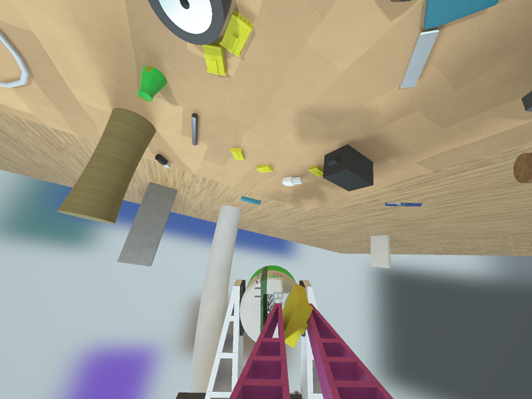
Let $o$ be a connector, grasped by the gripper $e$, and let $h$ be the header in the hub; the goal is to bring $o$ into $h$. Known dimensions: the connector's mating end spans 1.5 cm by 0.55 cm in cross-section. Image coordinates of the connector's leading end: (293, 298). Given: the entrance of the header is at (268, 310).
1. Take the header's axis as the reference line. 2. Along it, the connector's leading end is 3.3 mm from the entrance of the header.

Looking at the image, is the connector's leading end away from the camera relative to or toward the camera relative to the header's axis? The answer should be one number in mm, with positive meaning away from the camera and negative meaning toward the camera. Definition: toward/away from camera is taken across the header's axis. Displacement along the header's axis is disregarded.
-5
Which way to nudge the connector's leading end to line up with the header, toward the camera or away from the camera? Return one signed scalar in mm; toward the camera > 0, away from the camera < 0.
-5
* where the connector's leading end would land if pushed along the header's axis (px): (293, 296)
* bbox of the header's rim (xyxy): [262, 294, 274, 326]
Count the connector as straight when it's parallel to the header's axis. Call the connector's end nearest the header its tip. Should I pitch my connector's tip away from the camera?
Yes.
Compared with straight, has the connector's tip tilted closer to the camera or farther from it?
Closer to the camera.
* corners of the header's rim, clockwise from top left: (262, 294), (274, 294), (274, 326), (262, 326)
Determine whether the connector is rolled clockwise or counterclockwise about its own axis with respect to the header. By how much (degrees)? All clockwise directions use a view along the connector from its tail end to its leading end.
clockwise, 27 deg
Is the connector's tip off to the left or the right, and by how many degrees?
The right, 4°
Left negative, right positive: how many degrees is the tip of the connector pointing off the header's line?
4°
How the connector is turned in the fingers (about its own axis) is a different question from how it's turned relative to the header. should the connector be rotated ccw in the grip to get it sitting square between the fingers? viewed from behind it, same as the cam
yes
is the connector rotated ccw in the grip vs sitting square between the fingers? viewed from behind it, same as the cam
no
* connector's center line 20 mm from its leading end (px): (296, 319)
